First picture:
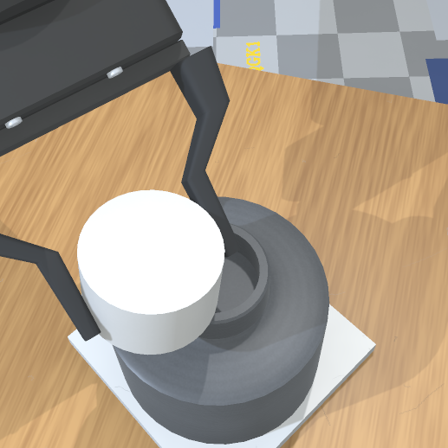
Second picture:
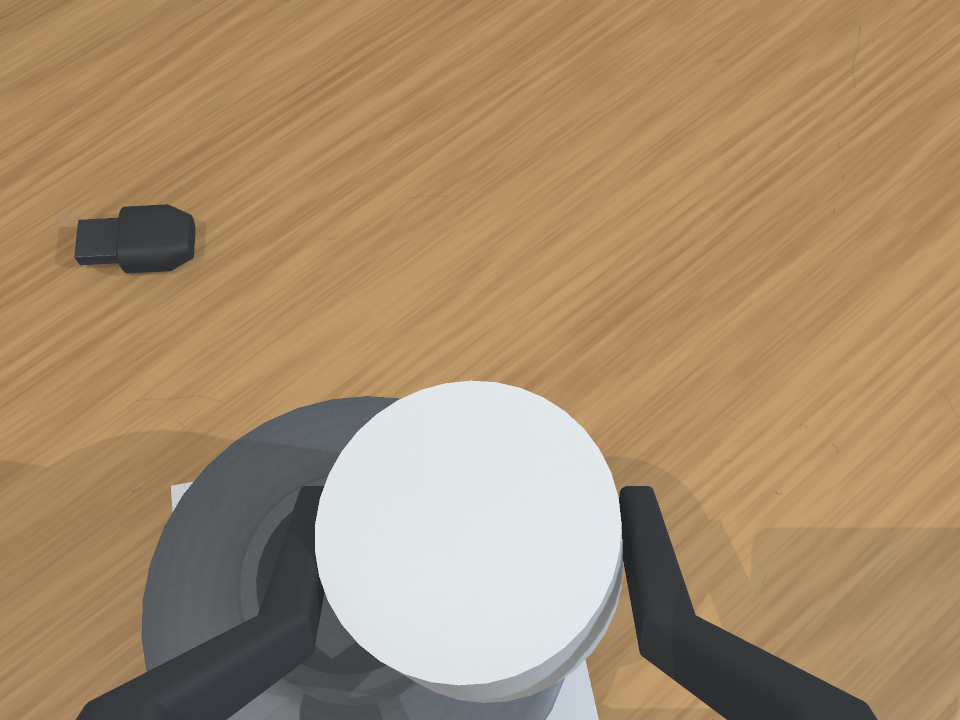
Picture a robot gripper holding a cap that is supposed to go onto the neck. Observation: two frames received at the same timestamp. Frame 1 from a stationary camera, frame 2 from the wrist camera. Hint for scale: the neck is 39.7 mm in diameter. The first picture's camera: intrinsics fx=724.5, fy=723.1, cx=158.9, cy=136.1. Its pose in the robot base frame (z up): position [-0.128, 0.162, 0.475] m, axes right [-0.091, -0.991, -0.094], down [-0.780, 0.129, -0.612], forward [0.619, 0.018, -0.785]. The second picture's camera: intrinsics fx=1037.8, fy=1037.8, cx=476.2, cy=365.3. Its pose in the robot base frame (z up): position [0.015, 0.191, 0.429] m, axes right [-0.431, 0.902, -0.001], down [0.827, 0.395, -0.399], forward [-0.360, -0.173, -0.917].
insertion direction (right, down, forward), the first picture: [0.09, 0.61, 0.79]
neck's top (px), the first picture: (212, 269)
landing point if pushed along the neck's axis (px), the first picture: (153, 305)
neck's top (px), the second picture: (349, 578)
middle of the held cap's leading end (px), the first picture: (150, 291)
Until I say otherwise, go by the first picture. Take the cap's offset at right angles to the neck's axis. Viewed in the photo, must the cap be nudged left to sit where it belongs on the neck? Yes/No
No
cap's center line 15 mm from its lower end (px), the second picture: (475, 541)
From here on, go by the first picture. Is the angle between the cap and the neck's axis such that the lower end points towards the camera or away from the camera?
towards
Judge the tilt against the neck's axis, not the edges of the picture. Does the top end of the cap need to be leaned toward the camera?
Yes
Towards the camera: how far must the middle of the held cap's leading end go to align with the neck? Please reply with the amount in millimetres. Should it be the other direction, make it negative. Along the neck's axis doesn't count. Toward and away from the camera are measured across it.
-10.1
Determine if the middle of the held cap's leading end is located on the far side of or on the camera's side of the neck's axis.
camera's side
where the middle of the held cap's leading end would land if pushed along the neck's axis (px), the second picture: (487, 576)
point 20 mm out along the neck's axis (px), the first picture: (210, 240)
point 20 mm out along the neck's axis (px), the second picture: (335, 551)
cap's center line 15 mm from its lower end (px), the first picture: (150, 266)
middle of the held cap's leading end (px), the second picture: (488, 562)
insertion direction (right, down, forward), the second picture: [0.00, 0.40, 0.92]
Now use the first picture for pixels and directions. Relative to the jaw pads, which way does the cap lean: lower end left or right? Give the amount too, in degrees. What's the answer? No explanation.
8° left
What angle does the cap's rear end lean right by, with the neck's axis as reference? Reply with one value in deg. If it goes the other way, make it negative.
7
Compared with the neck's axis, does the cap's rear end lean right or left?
right
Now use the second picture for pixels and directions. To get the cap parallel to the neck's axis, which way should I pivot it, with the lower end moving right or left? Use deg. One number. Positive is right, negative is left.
-8
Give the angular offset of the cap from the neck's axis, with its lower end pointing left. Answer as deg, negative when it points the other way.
-8
